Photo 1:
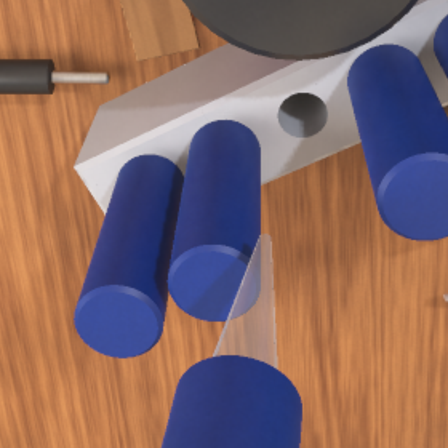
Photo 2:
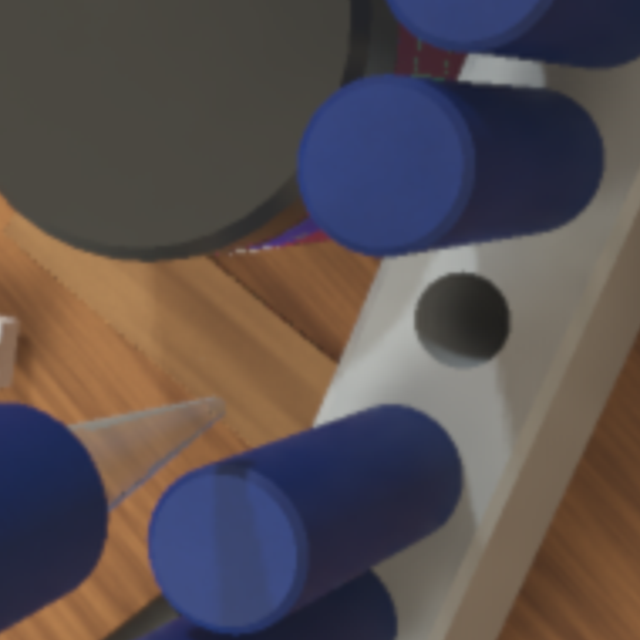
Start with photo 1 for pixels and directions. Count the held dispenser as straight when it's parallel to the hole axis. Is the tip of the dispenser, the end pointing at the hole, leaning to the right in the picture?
Yes

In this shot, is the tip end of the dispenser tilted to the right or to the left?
It's tilted to the right.

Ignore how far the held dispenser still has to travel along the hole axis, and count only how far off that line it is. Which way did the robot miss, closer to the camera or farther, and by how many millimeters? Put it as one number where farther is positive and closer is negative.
-2.8 mm

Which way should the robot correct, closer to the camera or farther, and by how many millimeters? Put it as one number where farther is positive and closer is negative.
+2.8 mm

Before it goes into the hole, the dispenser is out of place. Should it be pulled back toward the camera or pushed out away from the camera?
Pushed out

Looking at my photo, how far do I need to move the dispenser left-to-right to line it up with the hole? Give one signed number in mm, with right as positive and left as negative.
+9.8 mm

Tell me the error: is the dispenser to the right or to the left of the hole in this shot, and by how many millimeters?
To the left, 9.8 millimeters

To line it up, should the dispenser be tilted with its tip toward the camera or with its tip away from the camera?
Tilt it 2.0° with its tip away from the camera.
